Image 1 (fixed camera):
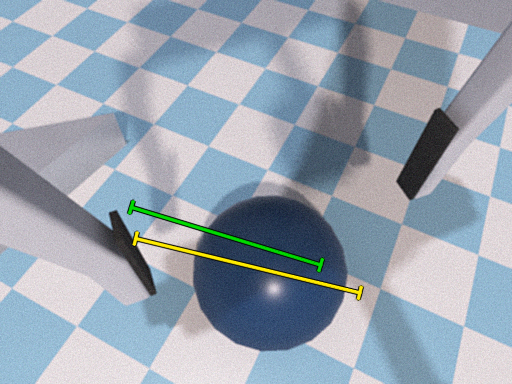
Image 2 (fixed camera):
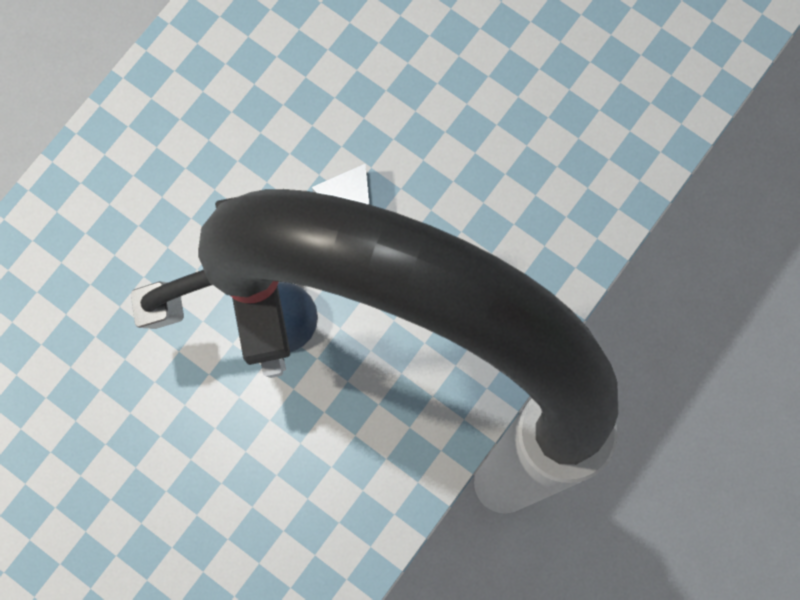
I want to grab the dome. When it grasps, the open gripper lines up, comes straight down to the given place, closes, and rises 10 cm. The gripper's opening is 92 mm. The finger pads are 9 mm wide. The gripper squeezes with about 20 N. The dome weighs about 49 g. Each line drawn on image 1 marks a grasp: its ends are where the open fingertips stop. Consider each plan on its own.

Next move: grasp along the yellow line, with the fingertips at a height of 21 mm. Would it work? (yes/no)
no

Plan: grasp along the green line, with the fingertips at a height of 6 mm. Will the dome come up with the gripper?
No
